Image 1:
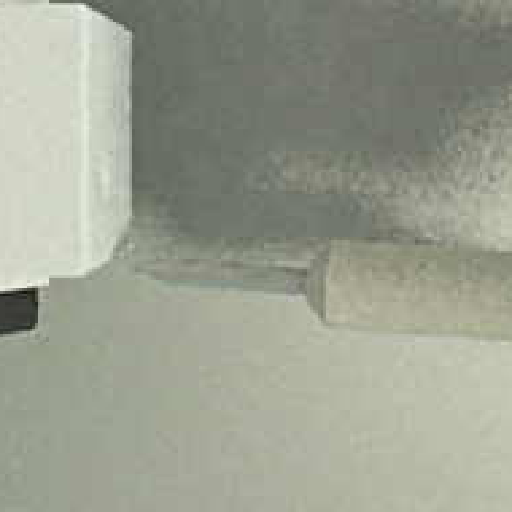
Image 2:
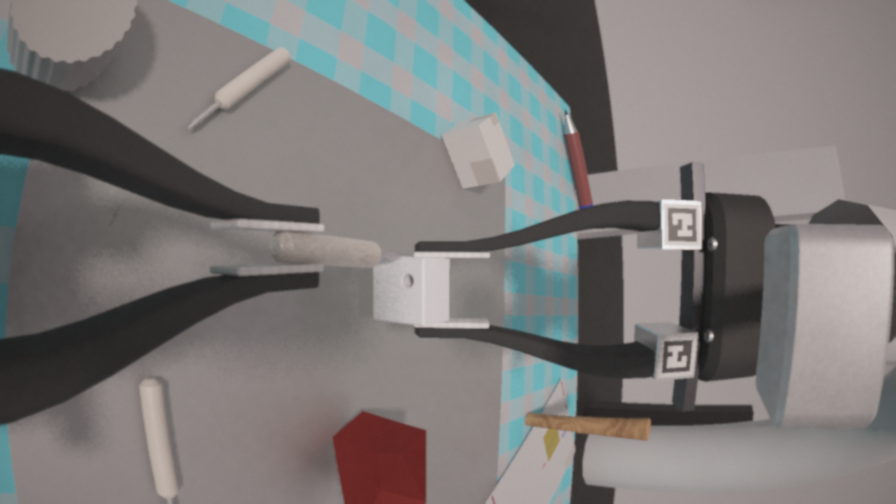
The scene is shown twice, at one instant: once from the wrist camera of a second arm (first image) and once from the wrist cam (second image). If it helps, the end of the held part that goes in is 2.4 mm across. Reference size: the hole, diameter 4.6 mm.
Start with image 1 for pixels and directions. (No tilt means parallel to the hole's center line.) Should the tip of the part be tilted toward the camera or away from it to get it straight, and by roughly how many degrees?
Toward the camera, 7°

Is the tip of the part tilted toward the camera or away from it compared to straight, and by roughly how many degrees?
Away from the camera, 7°

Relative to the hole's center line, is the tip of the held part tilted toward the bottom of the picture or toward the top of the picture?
up

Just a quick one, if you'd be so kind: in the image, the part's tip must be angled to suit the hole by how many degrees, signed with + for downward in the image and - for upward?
+4°

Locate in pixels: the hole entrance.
(102, 179)

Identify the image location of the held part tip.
(130, 267)

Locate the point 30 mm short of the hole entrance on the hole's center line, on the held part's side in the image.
(437, 179)

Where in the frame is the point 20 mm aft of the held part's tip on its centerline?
(349, 285)

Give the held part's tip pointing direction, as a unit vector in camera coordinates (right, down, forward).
[-0.99, -0.06, 0.10]

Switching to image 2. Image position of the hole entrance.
(407, 280)

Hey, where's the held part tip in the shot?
(401, 257)

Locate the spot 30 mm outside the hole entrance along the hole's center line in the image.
(344, 286)

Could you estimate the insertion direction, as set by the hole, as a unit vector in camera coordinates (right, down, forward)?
[0.53, 0.00, 0.85]

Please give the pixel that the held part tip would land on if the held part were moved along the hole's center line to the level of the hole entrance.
(405, 257)

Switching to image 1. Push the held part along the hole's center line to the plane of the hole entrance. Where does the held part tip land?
(105, 267)
